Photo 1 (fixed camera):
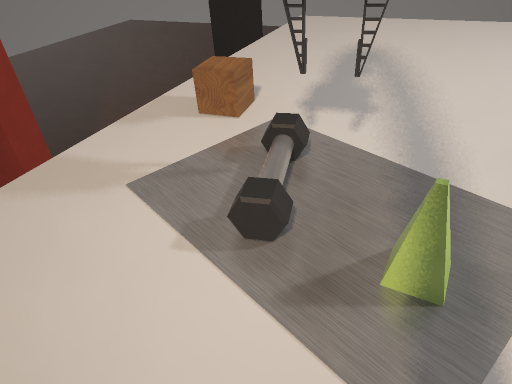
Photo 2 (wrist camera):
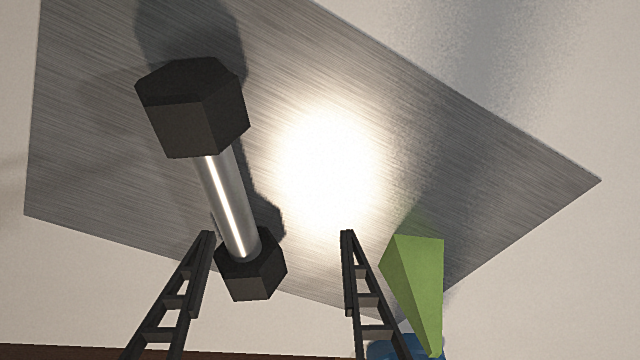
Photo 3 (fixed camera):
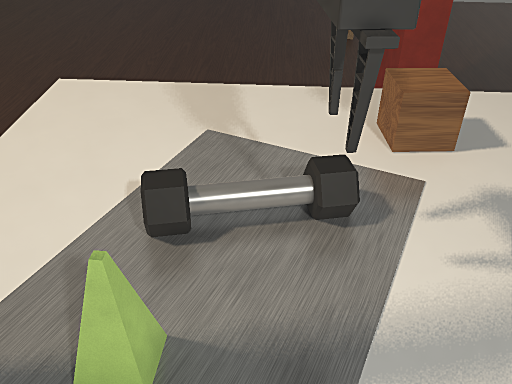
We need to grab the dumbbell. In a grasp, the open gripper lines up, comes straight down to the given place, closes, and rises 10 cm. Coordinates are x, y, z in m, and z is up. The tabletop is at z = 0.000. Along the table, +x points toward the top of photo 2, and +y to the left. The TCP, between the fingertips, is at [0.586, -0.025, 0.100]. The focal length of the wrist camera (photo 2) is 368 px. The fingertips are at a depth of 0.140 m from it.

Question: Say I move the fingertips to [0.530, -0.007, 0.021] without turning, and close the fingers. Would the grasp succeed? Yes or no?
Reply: No

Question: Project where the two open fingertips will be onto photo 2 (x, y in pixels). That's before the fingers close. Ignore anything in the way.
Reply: [228, 198] and [301, 197]

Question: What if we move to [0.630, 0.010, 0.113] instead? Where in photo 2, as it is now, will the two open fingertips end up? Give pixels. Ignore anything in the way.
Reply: [48, 169] and [220, 169]

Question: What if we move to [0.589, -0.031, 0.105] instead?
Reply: [229, 240] and [357, 239]
